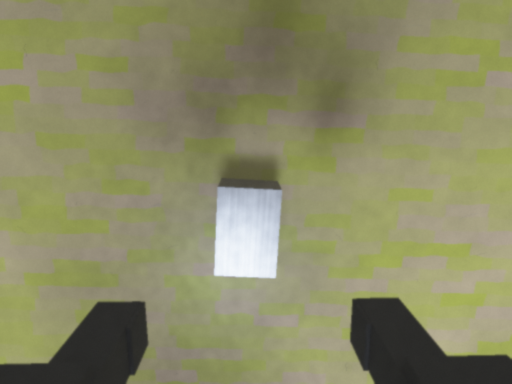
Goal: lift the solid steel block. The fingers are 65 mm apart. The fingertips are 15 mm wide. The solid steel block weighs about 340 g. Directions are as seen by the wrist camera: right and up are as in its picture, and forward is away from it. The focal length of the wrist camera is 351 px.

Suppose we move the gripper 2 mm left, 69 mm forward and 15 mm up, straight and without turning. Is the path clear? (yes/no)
yes

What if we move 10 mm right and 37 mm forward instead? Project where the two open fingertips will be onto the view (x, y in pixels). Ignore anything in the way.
(198, 290) and (350, 288)

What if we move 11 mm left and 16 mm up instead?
(113, 273) and (317, 271)

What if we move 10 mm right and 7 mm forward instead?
(182, 315) and (374, 312)

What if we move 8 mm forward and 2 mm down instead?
(154, 321) and (344, 318)
